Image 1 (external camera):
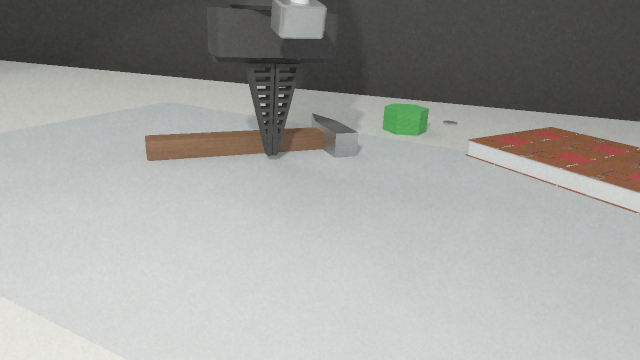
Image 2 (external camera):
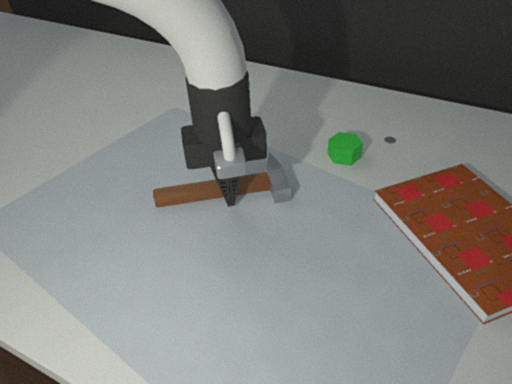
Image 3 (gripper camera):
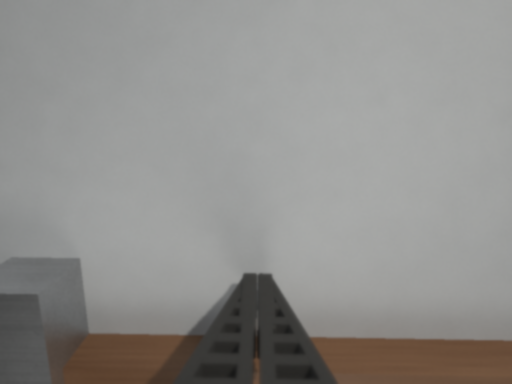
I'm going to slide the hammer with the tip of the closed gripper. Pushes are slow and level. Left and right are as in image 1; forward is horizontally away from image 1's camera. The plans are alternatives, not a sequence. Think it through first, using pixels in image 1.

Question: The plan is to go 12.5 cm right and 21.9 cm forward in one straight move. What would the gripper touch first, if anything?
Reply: Path of the gripper's tip: (271, 154) to (376, 113)
Height above the table: 0.6 cm to 0.6 cm
After 3.1 cm, a finger hits the hammer at (284, 134).
Answer: The hammer

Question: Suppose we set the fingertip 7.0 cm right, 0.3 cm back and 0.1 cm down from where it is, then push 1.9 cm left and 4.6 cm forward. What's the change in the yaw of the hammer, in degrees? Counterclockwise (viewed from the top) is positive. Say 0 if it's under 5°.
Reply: Center of mass: (321, 136)
Path: (345, 159) to (324, 145)
Looking along the push, its line passes 0.2 cm left of the center of mass.
That leaves almost no lever to turn it.
Answer: 0

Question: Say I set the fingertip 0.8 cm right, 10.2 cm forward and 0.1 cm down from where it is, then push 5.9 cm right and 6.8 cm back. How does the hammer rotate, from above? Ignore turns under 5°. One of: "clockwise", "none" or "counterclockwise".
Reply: Center of mass: (321, 136)
Path: (287, 129) to (340, 148)
Looking along the push, its line passes 0.1 cm left of the center of mass.
That leaves almost no lever to turn it.
Answer: none

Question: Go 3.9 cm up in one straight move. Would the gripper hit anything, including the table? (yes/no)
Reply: Path of the gripper's tip: (271, 154) to (271, 113)
Height above the table: 0.6 cm to 4.5 cm
Nothing is in the way.
Answer: no

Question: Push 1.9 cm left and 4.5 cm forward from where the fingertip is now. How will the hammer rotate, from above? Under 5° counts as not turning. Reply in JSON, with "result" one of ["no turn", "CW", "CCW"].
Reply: Center of mass: (321, 136)
Path: (271, 154) to (257, 140)
Looking along the push, its line passes 6.5 cm left of the center of mass.
Pushing on the left turns it clockwise.
Answer: {"result": "CW"}
